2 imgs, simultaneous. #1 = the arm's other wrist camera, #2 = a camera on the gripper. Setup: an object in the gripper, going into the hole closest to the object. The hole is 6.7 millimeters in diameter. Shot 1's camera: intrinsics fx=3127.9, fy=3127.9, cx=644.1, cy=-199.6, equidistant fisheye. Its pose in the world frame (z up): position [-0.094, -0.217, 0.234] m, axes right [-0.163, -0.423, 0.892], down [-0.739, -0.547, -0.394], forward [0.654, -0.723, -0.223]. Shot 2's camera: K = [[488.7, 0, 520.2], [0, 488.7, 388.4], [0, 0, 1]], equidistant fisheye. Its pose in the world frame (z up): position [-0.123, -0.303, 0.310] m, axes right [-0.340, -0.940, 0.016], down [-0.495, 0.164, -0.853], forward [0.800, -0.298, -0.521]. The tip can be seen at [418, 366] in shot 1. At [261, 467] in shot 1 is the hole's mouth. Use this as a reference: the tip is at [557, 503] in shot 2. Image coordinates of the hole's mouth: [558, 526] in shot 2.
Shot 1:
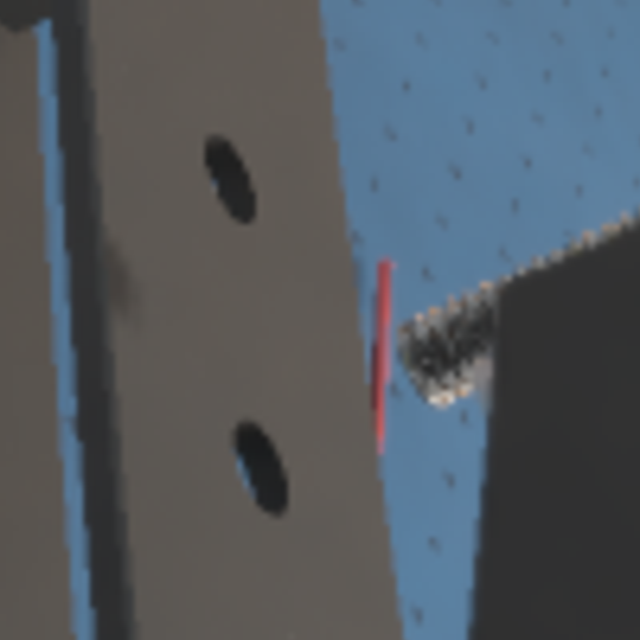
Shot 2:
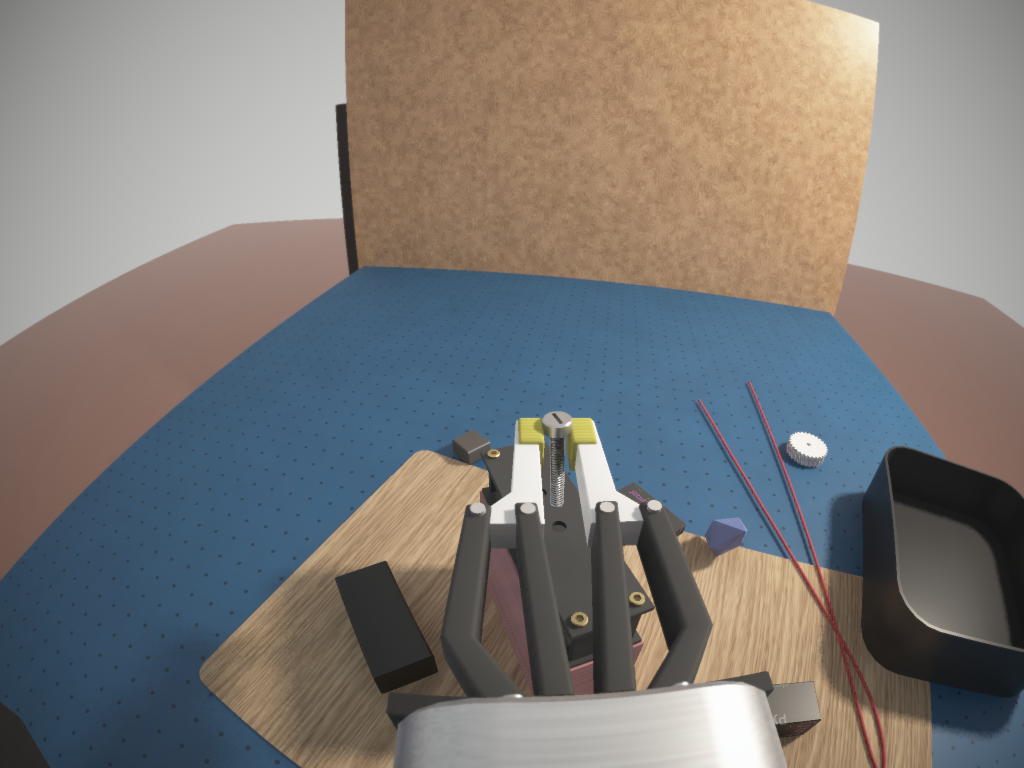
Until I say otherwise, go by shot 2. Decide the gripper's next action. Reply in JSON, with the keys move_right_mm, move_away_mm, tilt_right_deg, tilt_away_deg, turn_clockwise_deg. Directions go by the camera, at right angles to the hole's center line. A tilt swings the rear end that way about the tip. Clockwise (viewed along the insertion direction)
{"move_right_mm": 1.7, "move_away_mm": -1.9, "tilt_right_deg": 3, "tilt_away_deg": -2, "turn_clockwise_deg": 0}
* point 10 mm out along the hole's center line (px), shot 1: [397, 416]
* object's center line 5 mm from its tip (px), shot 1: [486, 333]
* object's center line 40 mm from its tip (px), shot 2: [557, 424]
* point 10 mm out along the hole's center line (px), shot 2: [560, 510]
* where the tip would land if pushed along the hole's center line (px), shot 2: [555, 523]
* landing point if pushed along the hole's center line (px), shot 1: [252, 430]

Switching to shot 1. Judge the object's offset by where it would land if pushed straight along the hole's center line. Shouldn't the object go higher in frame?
No

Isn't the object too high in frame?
Yes
